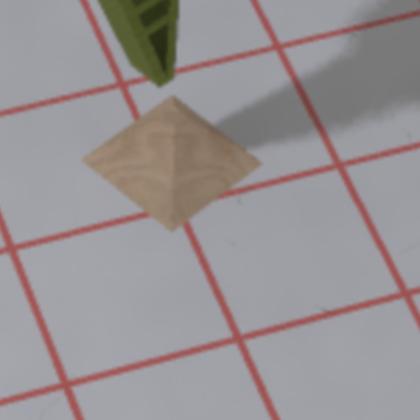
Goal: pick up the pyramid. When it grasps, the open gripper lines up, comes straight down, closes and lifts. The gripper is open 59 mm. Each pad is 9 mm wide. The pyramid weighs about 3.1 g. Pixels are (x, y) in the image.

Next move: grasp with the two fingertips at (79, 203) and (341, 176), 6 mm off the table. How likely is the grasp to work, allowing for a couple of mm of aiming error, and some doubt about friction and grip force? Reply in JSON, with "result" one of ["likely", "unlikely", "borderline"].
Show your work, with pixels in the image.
Way in: clear.
The fingers overlap it by 3 mm from their tips.
They meet a corner or a slope.
That's too steep for friction to hold.
Answer: {"result": "unlikely"}
